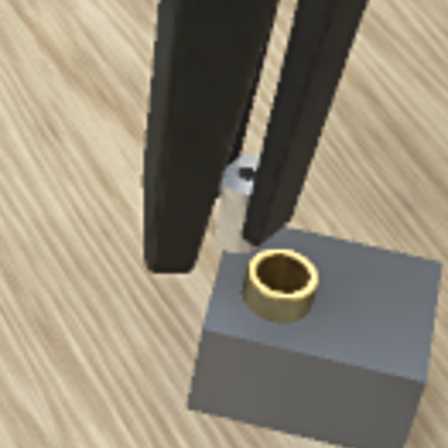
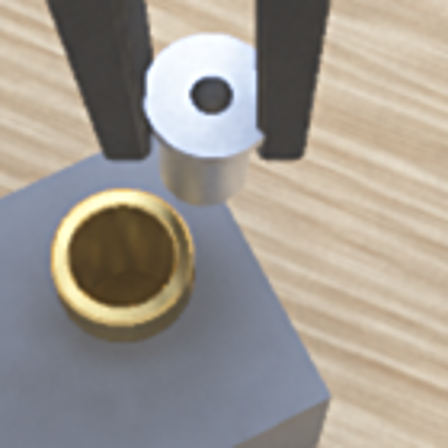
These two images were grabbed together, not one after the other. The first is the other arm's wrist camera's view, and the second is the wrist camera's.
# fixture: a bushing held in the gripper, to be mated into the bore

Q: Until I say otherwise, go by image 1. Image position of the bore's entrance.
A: (282, 273)
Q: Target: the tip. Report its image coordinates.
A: (237, 238)
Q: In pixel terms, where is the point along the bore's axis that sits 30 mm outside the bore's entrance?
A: (310, 158)
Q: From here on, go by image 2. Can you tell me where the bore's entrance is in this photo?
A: (122, 254)
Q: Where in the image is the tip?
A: (203, 164)
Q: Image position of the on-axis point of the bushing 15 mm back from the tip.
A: (210, 100)
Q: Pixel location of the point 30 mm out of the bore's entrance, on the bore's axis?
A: (104, 138)
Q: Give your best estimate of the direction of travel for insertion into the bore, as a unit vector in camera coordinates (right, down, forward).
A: [-0.03, 0.39, 0.92]
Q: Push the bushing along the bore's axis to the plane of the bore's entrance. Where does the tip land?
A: (203, 194)
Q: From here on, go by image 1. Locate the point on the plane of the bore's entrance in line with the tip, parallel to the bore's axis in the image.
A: (231, 268)
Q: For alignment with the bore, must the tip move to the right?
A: yes
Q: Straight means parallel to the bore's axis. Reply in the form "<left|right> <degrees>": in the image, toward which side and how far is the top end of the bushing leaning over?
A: left 2
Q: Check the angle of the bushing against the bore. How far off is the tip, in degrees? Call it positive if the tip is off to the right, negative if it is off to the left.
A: +2°
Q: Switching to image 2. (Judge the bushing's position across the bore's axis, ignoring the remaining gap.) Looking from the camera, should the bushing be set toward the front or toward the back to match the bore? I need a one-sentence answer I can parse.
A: It should be set toward the front.
